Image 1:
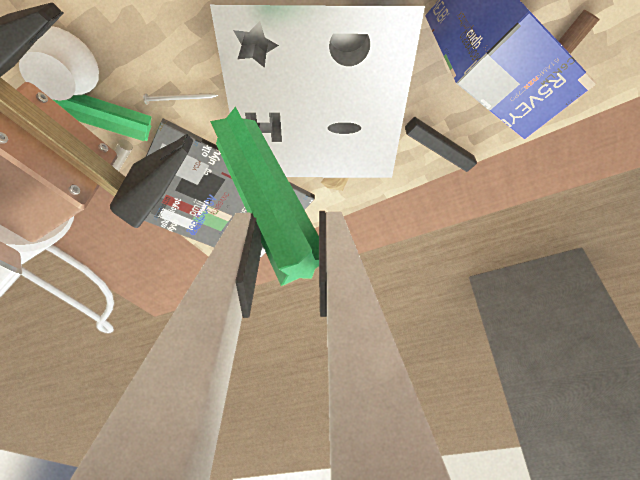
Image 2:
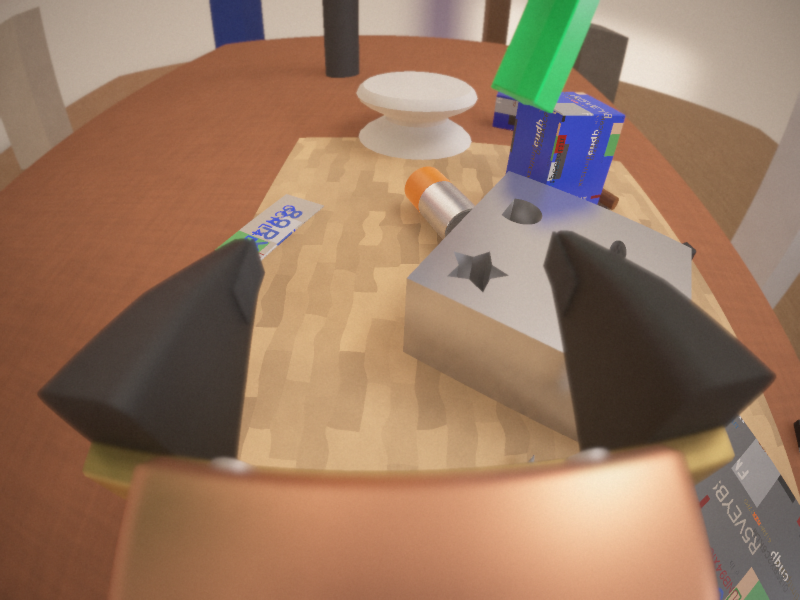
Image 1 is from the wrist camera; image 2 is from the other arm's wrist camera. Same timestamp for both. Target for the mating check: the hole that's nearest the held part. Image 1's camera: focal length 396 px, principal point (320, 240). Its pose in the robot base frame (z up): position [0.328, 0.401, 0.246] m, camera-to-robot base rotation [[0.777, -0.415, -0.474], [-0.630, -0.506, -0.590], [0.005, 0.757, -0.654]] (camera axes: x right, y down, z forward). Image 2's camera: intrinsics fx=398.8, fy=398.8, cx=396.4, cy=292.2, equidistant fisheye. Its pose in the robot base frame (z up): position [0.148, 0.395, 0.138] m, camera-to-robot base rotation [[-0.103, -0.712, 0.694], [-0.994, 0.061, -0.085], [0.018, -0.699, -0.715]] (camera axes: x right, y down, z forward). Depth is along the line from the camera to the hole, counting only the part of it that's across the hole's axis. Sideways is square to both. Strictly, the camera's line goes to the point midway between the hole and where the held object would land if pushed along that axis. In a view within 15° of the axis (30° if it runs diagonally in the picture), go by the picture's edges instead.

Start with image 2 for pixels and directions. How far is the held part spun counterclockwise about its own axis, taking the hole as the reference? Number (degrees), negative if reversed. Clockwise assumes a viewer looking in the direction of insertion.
1
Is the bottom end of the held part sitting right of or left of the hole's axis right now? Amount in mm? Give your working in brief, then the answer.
Tip at (518, 98), hole at (476, 268)
Gap along the axis ≈ 65.0 mm
Pushed straight in, it lands at (483, 277)
Its miss has a component of 8.4 px right
Scale that way ≈ 2.78 px/mm
Offset = 8.4 / 2.78 = 3.0 mm
=> right, 3.0 mm
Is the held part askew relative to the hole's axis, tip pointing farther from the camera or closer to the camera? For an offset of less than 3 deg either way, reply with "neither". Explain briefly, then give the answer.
If it were straight, the held part would be seen about 74° from end-on
It's seen about 96° from end-on
Its back end leans 96 - 74 = 22° farther from the camera, so its tip points closer to the camera
=> closer
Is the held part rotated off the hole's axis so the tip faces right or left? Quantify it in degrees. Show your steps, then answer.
Tip at (518, 98)
20 mm back along its center line: (546, 34)
If it were straight, that would be at (529, 25)
The difference has a component of 19.1 px right
At about 3.95 px/mm, that's 19.1 / 3.95 = 4.8 mm
Its back end leans asin(4.8 / 20) = 14° that way, so its tip points left
=> left, 14 deg
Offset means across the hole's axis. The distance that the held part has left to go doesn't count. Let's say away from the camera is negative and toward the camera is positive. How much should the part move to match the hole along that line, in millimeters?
-4.0 mm
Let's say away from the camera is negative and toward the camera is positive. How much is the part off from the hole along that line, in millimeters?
+4.0 mm
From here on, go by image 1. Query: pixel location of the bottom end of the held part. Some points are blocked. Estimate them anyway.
(231, 126)
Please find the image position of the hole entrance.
(254, 45)
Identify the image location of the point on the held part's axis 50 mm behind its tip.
(278, 219)
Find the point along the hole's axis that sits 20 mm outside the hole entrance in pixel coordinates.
(250, 64)
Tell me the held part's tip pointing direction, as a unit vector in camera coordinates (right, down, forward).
[-0.42, -0.76, 0.49]
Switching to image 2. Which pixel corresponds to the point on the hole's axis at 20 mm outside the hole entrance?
(485, 223)
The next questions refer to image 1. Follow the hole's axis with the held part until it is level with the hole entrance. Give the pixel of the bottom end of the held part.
(249, 53)
